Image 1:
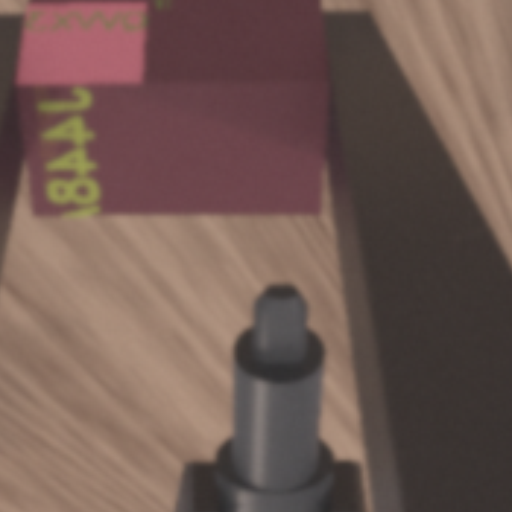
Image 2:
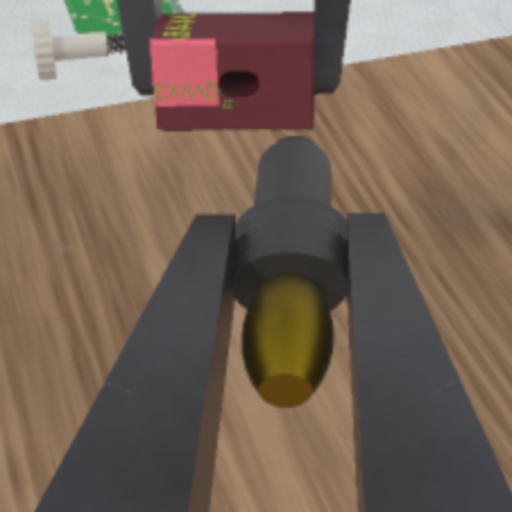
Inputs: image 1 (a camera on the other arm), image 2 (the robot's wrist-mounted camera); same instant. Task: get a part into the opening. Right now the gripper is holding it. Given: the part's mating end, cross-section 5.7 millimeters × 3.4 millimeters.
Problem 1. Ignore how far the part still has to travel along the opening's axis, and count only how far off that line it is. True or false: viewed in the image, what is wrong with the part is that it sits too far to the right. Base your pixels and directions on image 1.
True
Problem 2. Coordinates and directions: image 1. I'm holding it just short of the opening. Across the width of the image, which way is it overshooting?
To the right.
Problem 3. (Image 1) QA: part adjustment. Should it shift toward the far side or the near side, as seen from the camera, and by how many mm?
Near side, 2 mm
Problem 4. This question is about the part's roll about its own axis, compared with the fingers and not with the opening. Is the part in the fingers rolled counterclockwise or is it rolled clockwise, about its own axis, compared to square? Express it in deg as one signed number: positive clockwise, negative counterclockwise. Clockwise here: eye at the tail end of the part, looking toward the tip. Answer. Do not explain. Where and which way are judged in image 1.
0
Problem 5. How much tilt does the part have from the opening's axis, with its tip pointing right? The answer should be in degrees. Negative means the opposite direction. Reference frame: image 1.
0
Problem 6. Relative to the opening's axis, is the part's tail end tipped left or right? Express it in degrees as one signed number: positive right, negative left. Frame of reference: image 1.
0
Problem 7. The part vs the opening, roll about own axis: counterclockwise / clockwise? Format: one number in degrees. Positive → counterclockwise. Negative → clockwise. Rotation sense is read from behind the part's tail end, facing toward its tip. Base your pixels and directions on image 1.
0
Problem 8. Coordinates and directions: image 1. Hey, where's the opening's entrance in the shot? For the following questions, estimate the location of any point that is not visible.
(187, 163)
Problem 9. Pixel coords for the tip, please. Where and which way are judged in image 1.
(281, 291)
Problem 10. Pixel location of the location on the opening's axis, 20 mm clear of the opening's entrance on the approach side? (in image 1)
(190, 306)
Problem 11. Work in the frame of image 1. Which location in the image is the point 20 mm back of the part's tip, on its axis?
(276, 410)
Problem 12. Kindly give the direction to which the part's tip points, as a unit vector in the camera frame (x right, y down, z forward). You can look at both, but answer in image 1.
[-0.01, -0.74, -0.67]
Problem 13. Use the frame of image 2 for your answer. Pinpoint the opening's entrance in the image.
(238, 84)
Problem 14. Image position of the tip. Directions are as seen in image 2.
(295, 142)
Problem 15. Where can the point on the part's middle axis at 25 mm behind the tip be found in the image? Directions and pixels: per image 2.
(292, 217)
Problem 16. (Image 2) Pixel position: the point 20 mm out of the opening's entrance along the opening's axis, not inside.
(230, 130)
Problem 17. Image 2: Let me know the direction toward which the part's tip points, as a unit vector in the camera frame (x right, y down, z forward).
[0.01, -0.46, 0.89]
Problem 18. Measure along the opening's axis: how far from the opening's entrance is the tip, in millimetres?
20 mm
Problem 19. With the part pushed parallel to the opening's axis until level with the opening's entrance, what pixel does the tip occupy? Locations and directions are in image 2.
(297, 95)
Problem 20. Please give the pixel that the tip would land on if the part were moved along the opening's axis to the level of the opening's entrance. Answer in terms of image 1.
(287, 149)
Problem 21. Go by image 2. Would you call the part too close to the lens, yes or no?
No
